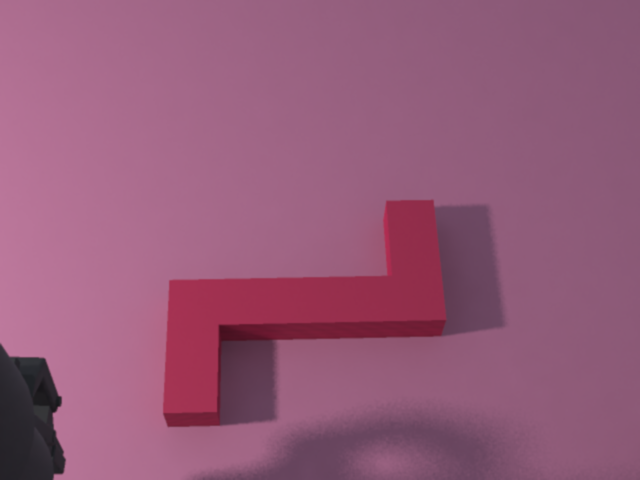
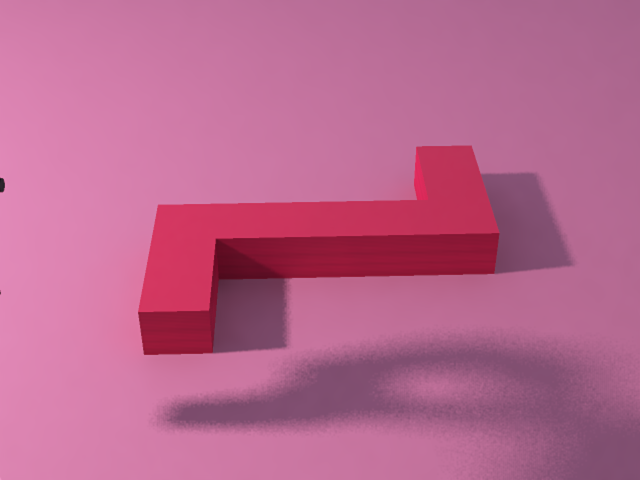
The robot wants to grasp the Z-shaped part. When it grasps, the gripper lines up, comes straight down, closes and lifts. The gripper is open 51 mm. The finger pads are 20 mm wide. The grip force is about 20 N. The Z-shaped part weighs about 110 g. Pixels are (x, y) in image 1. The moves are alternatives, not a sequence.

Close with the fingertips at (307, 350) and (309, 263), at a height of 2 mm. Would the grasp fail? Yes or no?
No

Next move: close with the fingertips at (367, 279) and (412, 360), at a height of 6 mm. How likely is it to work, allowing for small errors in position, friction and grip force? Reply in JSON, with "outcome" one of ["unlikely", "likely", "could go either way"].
{"outcome": "could go either way"}

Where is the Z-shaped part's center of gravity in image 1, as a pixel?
(306, 308)

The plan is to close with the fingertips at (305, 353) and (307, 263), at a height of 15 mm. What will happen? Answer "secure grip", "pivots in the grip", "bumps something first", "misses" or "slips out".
secure grip

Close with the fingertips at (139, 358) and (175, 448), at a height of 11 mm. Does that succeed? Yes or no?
No

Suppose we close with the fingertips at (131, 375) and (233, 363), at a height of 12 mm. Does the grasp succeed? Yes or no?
Yes

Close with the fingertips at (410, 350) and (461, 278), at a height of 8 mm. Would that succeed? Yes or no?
No

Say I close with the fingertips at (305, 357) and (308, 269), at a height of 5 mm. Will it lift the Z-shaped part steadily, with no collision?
Yes.

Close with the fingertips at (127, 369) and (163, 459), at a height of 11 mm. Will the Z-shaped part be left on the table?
Yes

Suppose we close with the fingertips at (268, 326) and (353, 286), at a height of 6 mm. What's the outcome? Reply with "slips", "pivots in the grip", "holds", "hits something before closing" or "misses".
hits something before closing
